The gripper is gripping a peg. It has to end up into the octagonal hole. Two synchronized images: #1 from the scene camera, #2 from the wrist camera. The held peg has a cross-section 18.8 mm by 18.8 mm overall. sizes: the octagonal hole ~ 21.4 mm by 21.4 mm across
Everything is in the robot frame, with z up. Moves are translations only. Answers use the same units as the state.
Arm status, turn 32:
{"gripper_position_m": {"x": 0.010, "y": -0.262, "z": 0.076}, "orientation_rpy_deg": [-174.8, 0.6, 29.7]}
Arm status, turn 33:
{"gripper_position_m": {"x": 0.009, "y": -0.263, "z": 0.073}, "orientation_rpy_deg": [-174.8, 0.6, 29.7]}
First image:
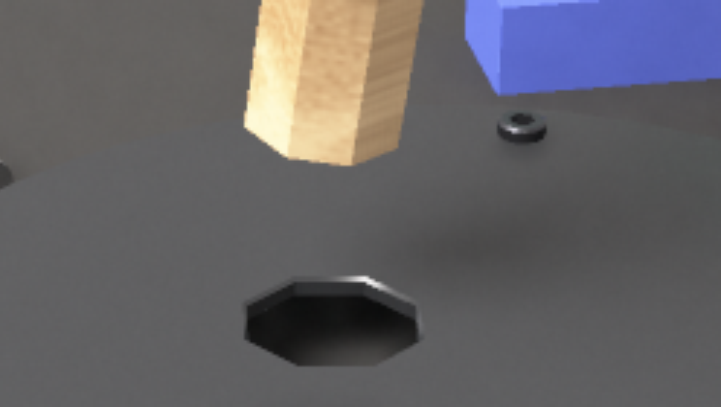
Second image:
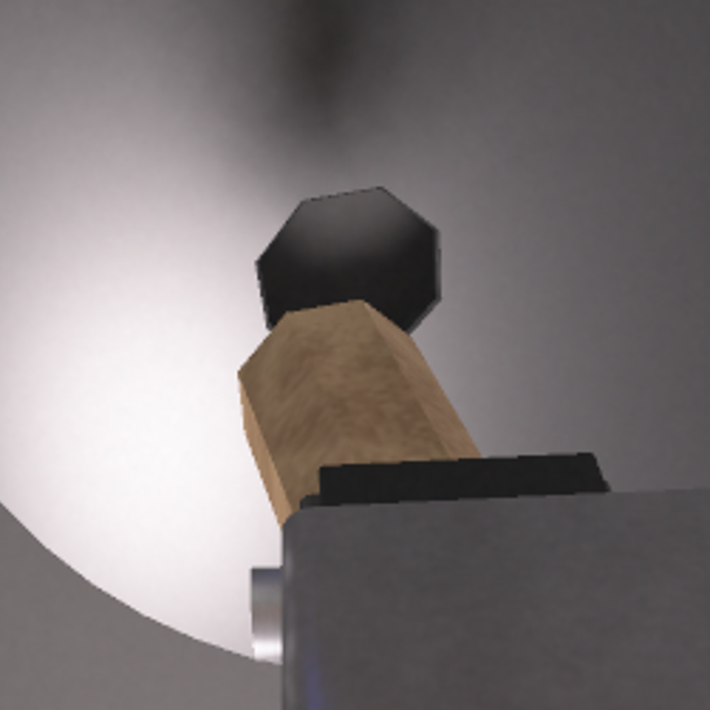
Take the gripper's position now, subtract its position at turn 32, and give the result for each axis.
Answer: {"x": -0.001, "y": -0.001, "z": -0.003}
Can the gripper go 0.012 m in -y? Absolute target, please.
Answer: {"x": 0.009, "y": -0.275, "z": 0.073}
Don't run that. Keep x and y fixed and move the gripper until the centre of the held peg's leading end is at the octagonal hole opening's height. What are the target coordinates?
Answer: {"x": 0.009, "y": -0.263, "z": 0.049}
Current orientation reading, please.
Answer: [-174.8, 0.6, 29.7]
